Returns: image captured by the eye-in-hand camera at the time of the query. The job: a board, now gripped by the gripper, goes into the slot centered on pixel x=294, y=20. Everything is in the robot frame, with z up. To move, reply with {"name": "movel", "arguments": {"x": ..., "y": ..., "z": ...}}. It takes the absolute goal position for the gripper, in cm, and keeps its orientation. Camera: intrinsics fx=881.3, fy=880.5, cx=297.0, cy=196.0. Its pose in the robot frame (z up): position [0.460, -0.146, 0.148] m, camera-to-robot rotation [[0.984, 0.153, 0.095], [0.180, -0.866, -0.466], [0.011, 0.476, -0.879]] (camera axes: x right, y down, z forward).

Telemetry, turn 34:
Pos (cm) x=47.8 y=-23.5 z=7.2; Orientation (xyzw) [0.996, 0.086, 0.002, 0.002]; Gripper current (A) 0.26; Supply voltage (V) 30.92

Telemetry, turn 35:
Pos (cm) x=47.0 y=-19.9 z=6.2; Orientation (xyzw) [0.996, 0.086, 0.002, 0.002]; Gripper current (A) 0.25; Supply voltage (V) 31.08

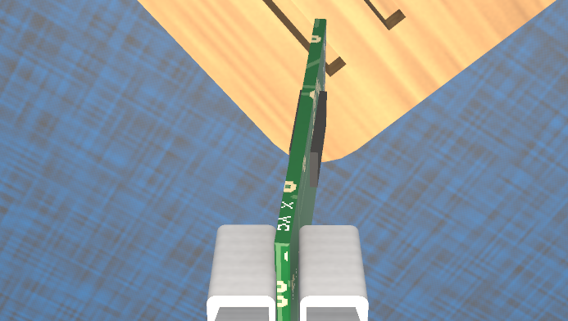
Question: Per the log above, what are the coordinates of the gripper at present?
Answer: x=47.0 y=-19.9 z=6.2

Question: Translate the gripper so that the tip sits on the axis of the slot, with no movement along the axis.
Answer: {"name": "movel", "arguments": {"x": 46.6, "y": -19.7, "z": 6.2}}

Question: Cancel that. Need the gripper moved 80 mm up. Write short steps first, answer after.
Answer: Now at x=47.0 y=-19.9 z=6.2
Move by x=0.0 y=0.0 z=8.0
x: 47.0 + 0.0 = 47.0
y: -19.9 + 0.0 = -19.9
z: 6.2 + 8.0 = 14.2
So: {"name": "movel", "arguments": {"x": 47.0, "y": -19.9, "z": 14.2}}

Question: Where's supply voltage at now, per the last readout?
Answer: 31.08 V
